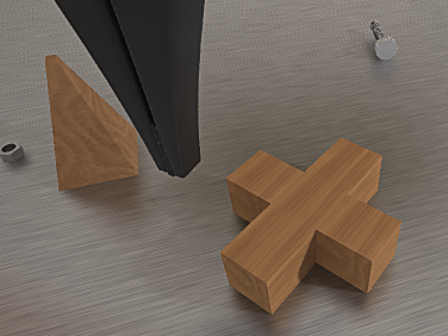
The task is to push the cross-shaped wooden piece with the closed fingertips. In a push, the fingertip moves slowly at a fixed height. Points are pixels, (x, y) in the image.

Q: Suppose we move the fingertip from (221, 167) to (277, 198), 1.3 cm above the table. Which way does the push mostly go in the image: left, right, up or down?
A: right

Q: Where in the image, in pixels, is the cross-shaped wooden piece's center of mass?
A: (310, 216)

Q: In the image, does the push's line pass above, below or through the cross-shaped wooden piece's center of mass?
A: Through it

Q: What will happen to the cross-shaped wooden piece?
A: It slides along with almost no turn.
